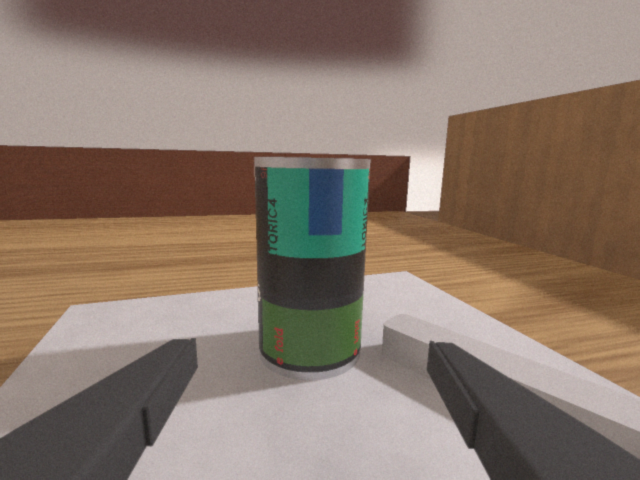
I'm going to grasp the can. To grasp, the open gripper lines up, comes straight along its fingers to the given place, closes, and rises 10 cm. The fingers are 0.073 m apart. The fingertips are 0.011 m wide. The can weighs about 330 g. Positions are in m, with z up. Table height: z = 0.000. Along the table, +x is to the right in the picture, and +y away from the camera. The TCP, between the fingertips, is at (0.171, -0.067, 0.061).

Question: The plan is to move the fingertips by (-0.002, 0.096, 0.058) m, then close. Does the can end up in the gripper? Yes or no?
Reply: Yes

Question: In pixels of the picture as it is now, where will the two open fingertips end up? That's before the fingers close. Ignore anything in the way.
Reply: (248, 163) and (380, 165)
